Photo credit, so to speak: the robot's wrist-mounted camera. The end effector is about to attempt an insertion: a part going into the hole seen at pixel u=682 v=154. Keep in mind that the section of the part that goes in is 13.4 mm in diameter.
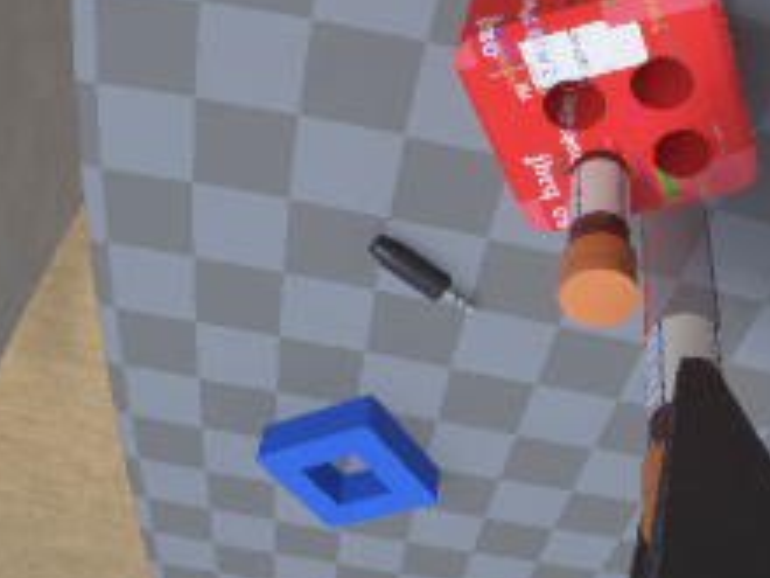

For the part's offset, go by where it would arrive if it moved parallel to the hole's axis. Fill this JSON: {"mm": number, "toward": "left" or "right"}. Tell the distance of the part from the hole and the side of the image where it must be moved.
{"mm": 3.1, "toward": "right"}
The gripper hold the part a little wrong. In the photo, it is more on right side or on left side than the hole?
Left side
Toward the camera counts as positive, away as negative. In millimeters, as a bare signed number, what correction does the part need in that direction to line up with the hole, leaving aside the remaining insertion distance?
-6.2
